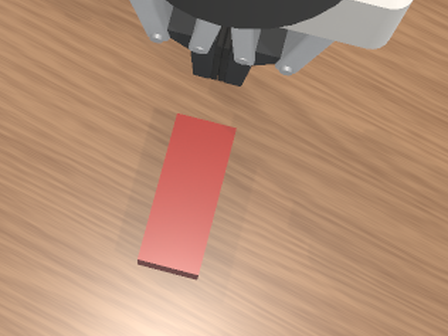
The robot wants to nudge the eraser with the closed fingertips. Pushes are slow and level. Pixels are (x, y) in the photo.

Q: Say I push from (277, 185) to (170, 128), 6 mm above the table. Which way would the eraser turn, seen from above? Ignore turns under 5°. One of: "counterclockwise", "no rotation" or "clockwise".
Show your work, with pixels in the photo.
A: In the photo, it goes mostly left.
The center of mass is at (187, 196).
The push's line passes above the center of mass.
Pushing left, above the center of mass, turns it counterclockwise.
Answer: counterclockwise
